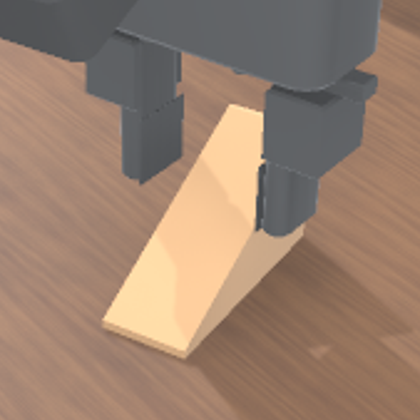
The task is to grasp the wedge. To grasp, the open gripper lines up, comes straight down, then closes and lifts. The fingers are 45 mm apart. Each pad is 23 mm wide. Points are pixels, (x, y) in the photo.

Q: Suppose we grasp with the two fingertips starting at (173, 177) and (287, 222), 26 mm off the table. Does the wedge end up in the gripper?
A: Yes
